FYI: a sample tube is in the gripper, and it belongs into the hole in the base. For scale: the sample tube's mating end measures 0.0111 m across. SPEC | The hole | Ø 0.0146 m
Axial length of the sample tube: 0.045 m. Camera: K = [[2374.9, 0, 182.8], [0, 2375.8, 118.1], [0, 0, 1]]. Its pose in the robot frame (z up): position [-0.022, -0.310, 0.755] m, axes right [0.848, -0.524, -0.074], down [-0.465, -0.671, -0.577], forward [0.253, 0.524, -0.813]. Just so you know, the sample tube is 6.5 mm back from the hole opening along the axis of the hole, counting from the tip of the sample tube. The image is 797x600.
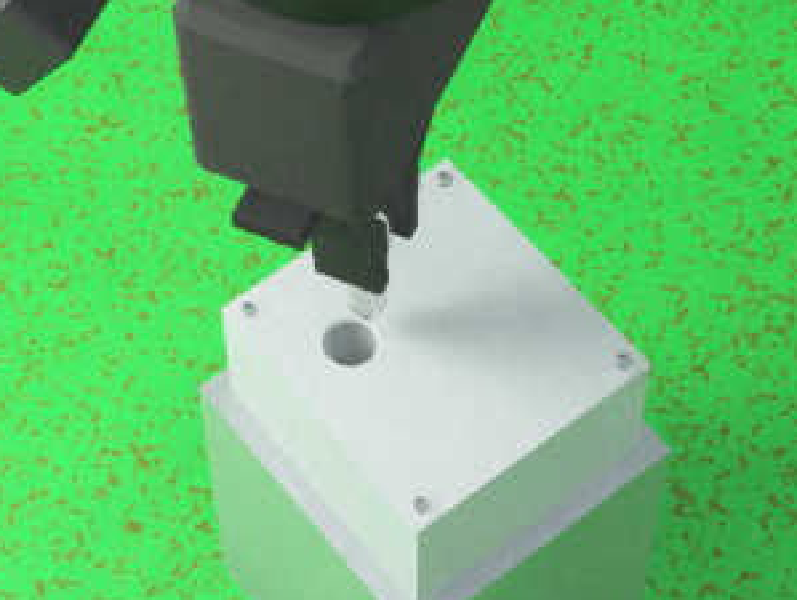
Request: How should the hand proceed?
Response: Shift the sample tube 4.6 mm to the left and 4.3 mm toward the viewer. Then push it straight in.
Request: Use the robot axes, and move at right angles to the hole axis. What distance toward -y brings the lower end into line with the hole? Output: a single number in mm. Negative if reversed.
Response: 1.1
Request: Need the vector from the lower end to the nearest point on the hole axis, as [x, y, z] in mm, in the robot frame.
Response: [-6.2, -1.1, 0.0]
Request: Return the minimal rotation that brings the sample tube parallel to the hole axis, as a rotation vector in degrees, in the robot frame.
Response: [0, 0, 0]
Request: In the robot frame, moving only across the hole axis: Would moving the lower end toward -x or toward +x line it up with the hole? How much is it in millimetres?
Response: -x, 6.2 mm
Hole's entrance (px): (351, 341)
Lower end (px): (367, 316)
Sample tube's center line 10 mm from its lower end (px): (366, 297)
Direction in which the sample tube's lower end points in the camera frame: [0.08, 0.58, 0.81]
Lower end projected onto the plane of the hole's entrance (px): (367, 328)
